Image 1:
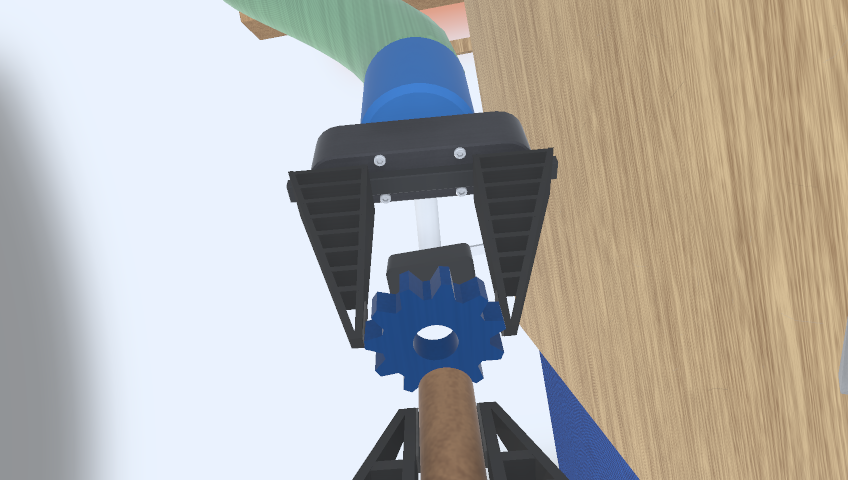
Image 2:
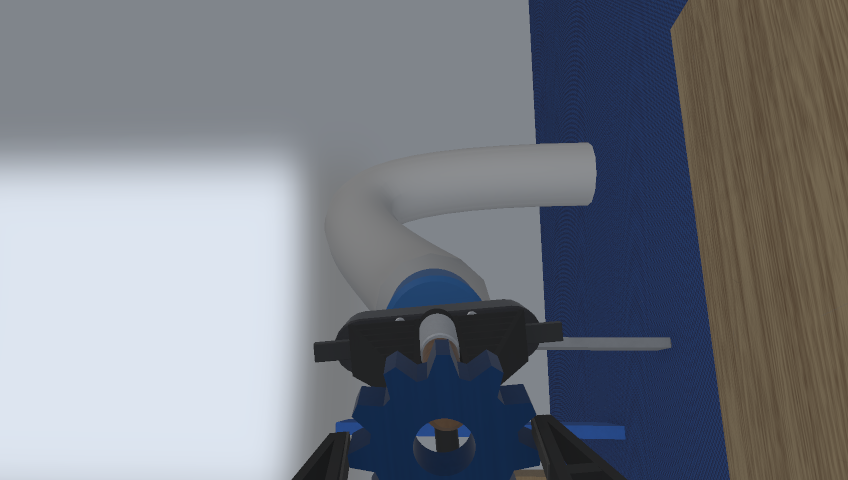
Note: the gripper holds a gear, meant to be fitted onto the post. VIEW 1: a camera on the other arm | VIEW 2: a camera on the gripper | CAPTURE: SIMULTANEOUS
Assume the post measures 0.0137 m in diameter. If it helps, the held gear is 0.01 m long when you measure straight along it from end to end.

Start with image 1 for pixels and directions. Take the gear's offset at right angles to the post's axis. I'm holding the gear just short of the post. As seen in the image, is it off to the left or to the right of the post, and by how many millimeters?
To the left, 1.7 mm
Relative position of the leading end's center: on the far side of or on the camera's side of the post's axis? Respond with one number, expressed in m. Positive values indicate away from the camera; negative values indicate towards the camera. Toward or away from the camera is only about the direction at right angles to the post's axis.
0.0103
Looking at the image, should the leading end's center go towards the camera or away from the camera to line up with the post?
towards
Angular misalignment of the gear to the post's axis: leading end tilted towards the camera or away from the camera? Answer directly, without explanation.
away
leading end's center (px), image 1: (435, 343)
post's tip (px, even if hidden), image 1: (445, 382)
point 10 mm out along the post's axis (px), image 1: (442, 356)
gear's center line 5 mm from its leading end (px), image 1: (434, 332)
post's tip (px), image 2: (447, 412)
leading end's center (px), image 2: (442, 425)
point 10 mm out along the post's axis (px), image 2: (449, 429)
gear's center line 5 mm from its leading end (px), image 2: (443, 436)
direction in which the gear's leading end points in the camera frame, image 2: [0.01, -0.17, 0.99]
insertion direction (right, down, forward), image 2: [0.00, -0.14, 0.99]
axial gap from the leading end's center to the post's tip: 0.0281 m
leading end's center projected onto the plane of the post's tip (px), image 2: (438, 379)
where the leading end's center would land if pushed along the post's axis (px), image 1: (440, 413)
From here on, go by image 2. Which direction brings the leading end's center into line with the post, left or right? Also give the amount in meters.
0.0016 m right
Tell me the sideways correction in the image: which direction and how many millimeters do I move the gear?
Right, 1.6 mm
